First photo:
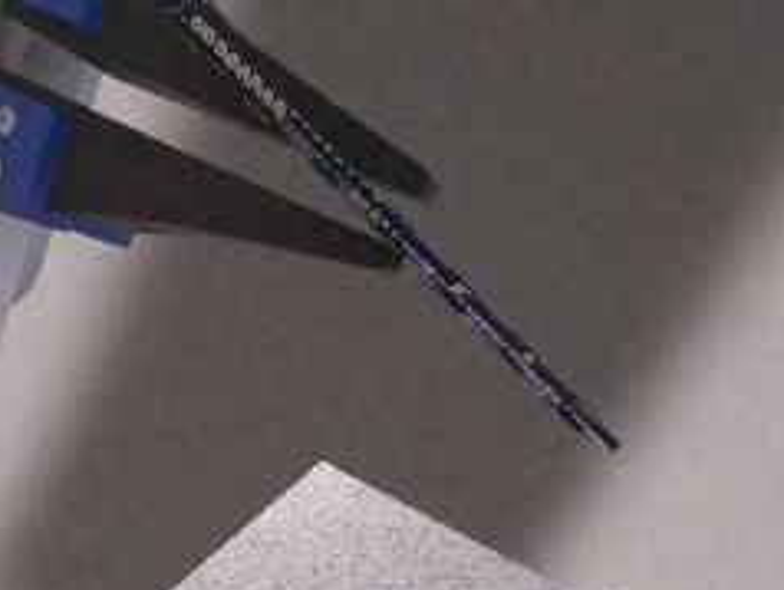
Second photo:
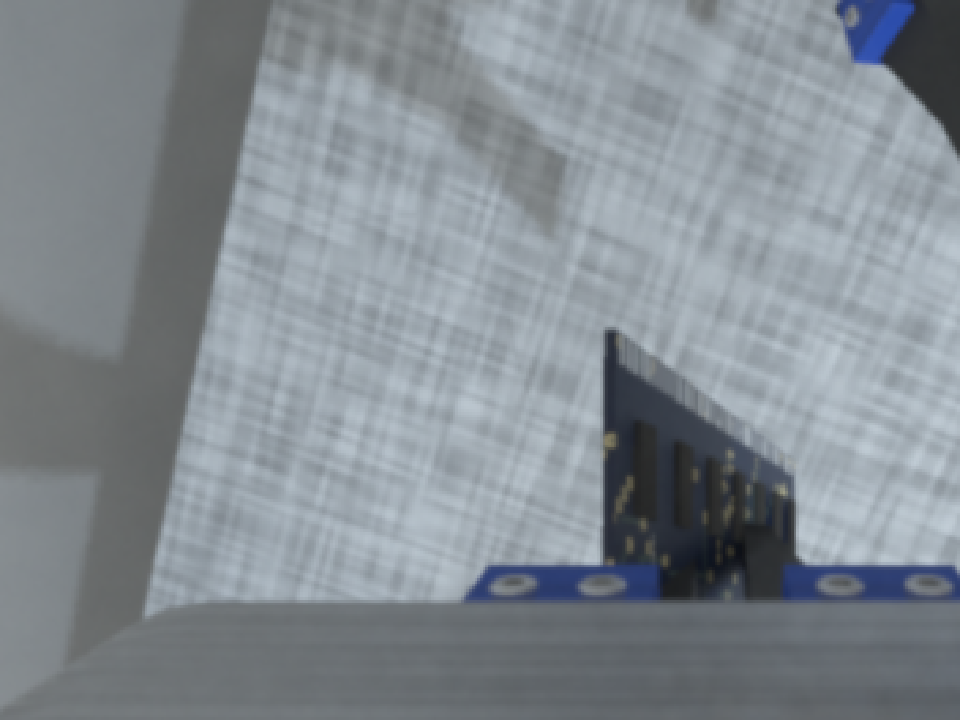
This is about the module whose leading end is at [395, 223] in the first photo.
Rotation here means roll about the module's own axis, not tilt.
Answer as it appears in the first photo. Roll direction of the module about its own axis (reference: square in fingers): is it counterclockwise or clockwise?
Clockwise
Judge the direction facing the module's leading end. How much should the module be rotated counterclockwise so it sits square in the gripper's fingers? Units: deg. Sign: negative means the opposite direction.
17
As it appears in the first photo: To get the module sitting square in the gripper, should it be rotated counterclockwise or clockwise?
Counterclockwise
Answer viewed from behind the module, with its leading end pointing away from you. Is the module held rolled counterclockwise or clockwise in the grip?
Counterclockwise
